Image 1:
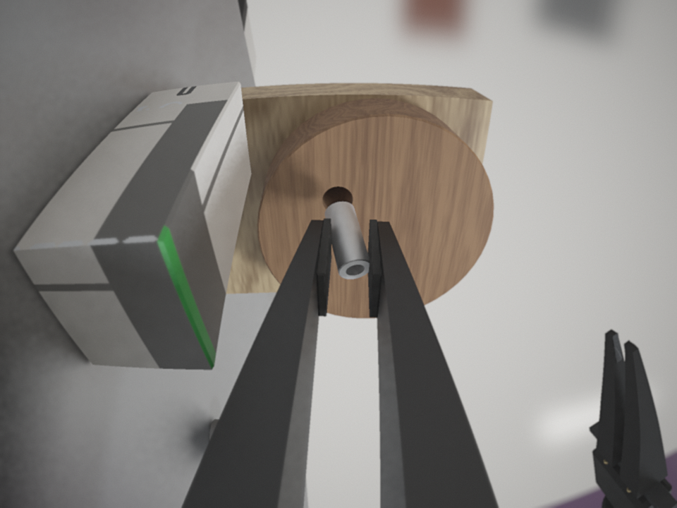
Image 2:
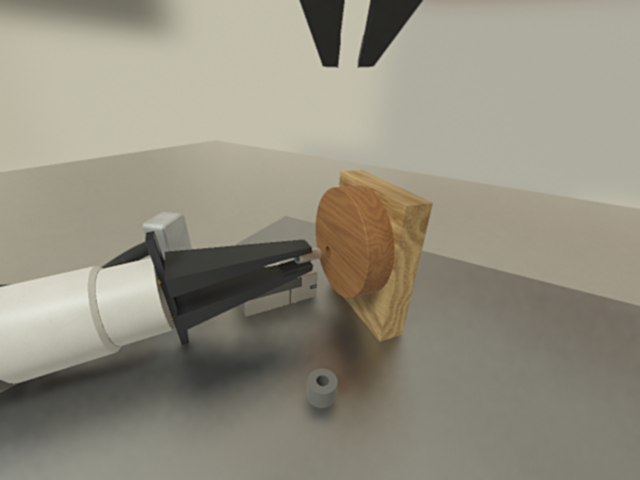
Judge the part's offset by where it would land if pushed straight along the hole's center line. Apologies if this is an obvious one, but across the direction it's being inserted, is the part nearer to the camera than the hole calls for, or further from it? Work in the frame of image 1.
nearer

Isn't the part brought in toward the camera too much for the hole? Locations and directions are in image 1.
Yes

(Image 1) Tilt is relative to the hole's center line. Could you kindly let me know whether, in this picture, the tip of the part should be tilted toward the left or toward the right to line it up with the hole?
The tip should be tilted toward the right.

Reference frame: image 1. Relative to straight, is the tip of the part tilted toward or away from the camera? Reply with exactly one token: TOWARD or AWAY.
TOWARD

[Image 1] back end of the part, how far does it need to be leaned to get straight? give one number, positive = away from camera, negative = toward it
-18°

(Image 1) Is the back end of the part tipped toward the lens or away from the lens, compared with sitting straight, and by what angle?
Away from the lens, 18°
